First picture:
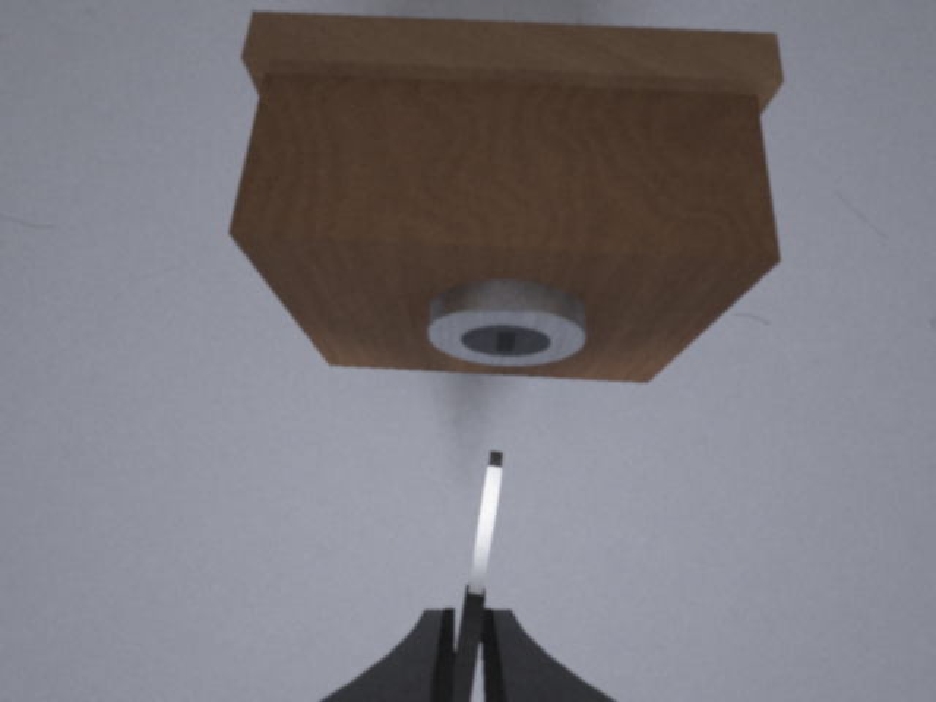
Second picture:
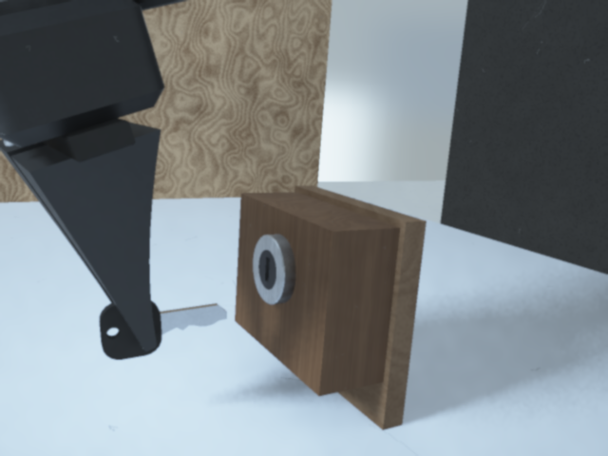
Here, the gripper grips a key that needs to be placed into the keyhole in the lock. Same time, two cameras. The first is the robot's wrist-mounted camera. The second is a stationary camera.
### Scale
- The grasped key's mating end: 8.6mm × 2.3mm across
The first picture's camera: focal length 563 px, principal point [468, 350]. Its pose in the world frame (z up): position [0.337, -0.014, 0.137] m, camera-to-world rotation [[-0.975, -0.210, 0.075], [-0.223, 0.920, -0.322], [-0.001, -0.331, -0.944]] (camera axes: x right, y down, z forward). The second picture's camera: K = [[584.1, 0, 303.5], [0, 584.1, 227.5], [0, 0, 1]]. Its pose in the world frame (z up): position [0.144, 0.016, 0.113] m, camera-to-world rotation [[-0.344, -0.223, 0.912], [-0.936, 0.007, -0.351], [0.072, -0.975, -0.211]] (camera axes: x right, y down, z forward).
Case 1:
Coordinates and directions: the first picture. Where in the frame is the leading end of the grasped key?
[496, 452]
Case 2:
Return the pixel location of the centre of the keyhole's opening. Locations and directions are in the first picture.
[505, 341]
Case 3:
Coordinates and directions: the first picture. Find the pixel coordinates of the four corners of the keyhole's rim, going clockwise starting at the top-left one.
[498, 331], [516, 332], [512, 351], [495, 350]
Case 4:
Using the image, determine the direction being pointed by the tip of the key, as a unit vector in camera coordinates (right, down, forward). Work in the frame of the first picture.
[0.17, -0.95, 0.25]
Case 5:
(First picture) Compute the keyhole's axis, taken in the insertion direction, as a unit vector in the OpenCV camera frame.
[0.06, -0.94, 0.33]
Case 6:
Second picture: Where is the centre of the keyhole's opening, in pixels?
[267, 269]
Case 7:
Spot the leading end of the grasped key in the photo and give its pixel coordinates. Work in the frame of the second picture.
[226, 314]
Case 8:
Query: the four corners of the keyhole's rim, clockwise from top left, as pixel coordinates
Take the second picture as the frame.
[266, 256], [269, 258], [268, 282], [264, 280]
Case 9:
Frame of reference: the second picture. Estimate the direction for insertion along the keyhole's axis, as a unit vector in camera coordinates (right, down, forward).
[0.87, -0.04, 0.50]
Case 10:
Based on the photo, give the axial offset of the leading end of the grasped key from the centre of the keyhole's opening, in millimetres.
15 mm
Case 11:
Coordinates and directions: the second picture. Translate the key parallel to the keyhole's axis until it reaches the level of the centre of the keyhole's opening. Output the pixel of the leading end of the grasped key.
[264, 309]
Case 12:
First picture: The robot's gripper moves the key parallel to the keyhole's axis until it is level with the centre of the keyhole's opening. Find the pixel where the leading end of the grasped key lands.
[500, 370]
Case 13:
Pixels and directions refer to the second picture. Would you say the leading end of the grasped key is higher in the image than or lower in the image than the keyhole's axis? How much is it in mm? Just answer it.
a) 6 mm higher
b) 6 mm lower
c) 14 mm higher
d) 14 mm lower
d
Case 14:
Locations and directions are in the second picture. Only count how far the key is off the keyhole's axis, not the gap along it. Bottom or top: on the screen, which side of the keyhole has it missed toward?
bottom
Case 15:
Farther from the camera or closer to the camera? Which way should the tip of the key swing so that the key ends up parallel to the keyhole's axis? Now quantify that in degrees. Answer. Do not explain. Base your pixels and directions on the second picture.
farther, 7°
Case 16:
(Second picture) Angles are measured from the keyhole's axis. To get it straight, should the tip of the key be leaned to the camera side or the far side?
Lean it 7° to the far side.
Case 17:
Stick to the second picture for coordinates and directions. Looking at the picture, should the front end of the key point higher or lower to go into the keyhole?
lower
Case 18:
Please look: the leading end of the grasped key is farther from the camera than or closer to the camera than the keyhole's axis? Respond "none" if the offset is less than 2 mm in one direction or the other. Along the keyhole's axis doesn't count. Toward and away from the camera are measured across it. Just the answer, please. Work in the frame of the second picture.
farther
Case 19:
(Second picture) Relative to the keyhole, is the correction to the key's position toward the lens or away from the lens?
Toward the lens
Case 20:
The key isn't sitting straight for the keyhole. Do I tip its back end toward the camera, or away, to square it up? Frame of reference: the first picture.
Toward
